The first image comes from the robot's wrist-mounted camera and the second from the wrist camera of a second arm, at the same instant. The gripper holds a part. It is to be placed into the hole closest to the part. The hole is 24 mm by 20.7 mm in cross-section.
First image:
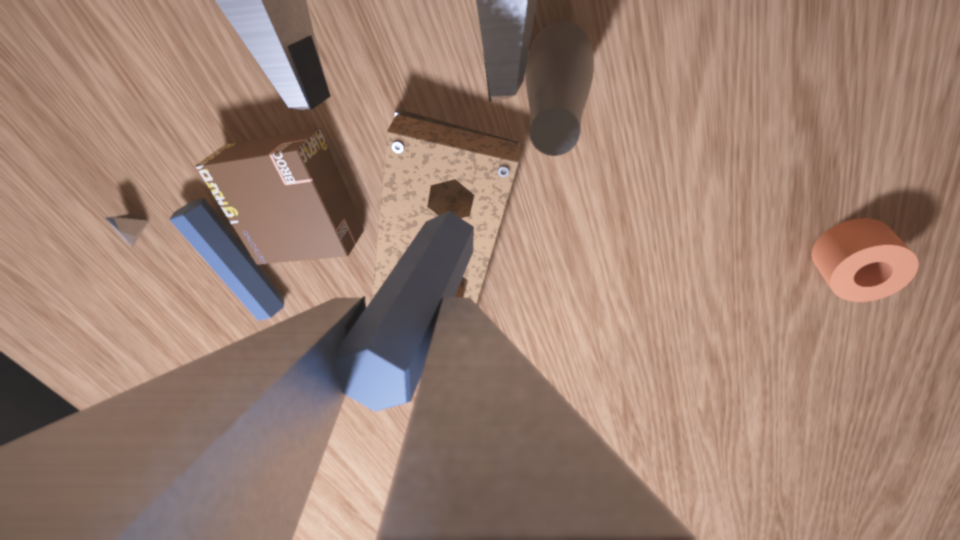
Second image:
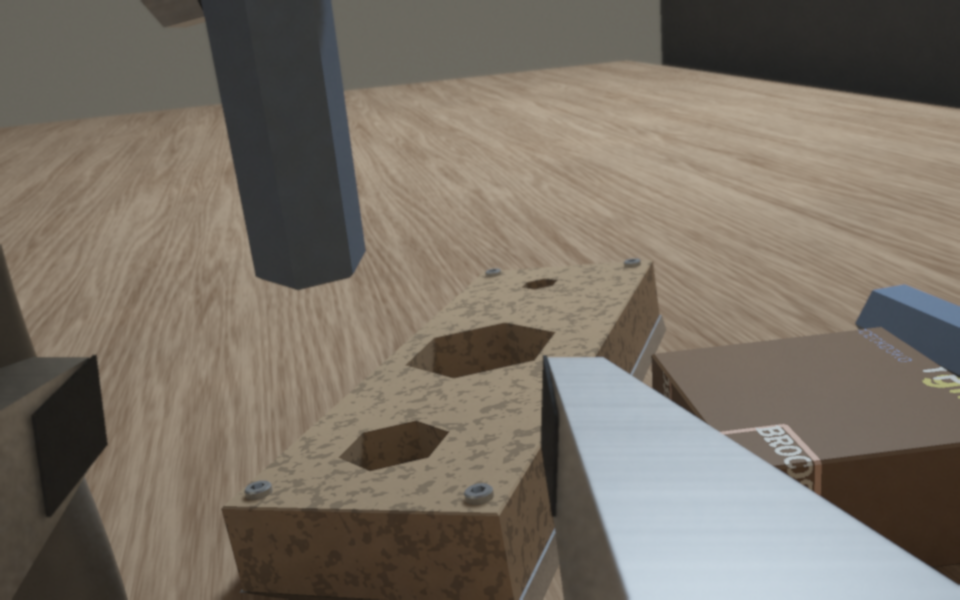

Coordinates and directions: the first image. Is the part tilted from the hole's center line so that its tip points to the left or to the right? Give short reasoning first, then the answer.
Tip at [450, 235]
50 mm back along its center line: [409, 309]
If it were straight, that would be at [430, 333]
The difference has a component of 24.5 px to the left
At about 3.41 px/mm, that's 24.5 / 3.41 = 7.2 mm
Its rear end leans asin(7.2 / 50) = 8° that way, so its tip points to the right
Answer: right

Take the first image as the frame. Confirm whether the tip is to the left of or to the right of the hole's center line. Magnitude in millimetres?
2.9 mm right

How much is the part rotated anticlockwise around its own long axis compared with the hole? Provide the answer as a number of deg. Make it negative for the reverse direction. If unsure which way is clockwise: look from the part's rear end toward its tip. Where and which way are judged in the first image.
11

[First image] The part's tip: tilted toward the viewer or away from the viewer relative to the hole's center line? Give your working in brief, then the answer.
If it were straight, the part would be seen about 36° from end-on
It's seen about 29° from end-on
Its rear end leans 36 - 29 = 7° toward the viewer, so its tip points away from the viewer
Answer: away

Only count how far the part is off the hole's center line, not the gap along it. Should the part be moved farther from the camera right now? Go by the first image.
Yes

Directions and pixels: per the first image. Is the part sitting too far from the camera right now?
No
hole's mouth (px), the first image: [450, 201]
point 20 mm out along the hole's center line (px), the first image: [445, 225]
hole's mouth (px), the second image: [394, 444]
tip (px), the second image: [312, 267]
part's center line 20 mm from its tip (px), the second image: [295, 166]
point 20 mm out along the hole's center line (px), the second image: [375, 356]
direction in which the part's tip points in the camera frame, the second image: [0.07, 0.89, 0.45]
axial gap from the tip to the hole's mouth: 42.6 mm
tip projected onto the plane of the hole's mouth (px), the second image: [357, 470]
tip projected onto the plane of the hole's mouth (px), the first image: [461, 180]
